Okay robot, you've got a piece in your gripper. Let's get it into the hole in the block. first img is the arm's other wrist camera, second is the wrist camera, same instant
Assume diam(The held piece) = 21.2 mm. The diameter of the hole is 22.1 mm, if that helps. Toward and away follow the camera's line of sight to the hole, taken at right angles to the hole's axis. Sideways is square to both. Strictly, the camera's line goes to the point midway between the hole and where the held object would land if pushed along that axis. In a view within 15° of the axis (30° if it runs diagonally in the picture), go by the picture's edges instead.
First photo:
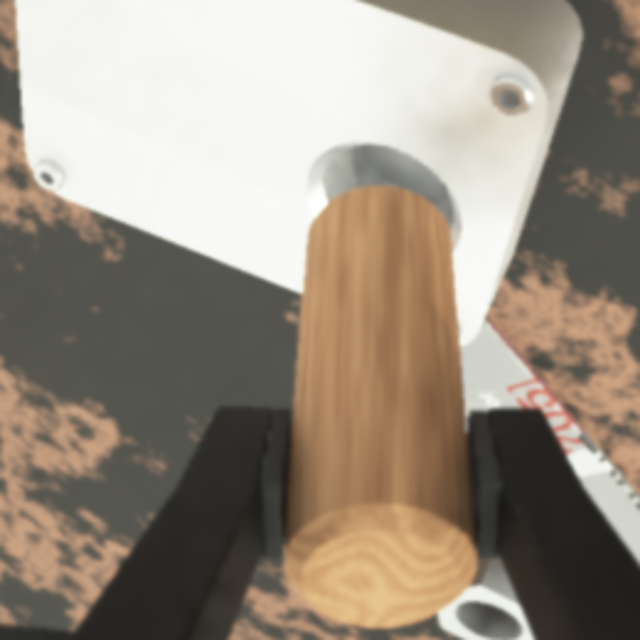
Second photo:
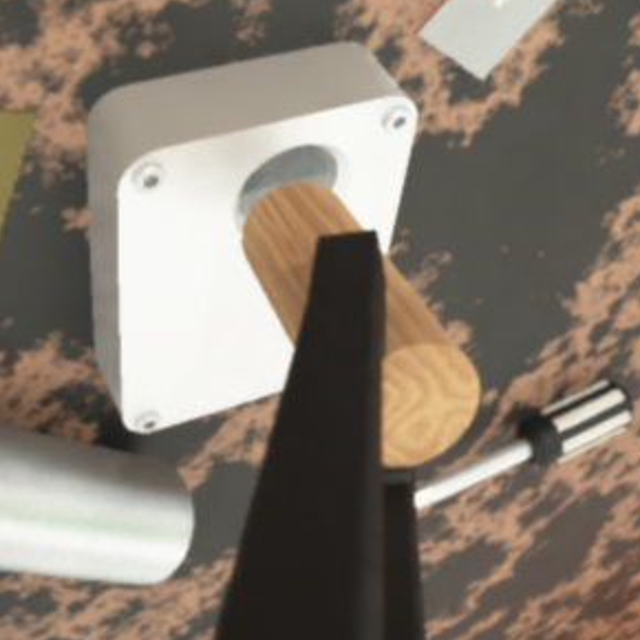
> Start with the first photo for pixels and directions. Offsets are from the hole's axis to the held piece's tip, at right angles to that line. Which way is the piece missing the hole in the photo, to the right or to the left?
It's missing it to the right.
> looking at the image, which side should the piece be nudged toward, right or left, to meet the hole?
left
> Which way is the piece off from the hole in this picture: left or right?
right
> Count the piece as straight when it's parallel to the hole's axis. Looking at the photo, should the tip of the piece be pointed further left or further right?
It should be pointed further right.
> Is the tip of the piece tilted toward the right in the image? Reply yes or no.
no
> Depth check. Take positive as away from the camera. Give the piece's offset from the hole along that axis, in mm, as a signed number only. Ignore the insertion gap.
-6.2
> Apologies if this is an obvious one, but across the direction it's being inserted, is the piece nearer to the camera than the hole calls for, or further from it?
nearer
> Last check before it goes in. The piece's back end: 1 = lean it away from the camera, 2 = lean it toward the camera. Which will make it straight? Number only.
1
